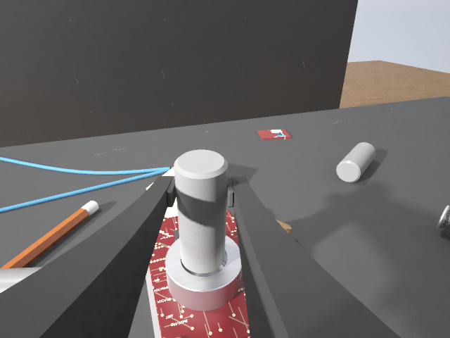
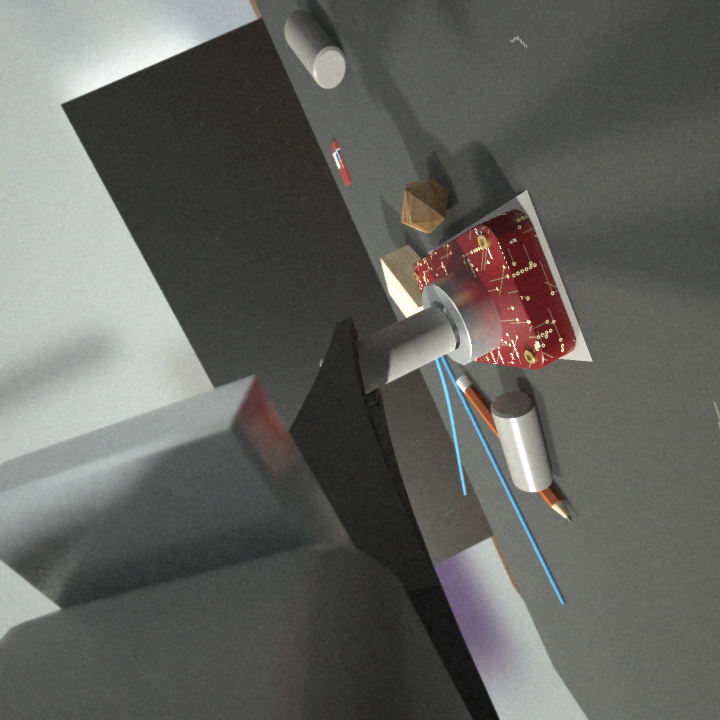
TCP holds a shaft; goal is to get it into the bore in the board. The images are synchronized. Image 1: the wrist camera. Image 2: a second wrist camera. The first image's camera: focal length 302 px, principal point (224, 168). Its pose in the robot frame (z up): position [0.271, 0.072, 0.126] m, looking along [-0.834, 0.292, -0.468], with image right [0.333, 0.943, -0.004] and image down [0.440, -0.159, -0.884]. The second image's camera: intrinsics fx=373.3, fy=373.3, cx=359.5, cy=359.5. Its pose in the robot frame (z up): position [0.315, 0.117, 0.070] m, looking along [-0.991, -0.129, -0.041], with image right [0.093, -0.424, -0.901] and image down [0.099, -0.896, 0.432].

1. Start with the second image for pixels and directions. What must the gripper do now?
It's lined up and straight, so push it straight in.
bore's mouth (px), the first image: (204, 257)
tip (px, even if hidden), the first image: (203, 257)
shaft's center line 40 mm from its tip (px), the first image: (201, 182)
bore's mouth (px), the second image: (444, 325)
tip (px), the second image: (444, 326)
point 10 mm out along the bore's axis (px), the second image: (421, 336)
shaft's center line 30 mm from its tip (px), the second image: (375, 360)
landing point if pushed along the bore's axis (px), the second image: (445, 326)
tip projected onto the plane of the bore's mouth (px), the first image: (203, 257)
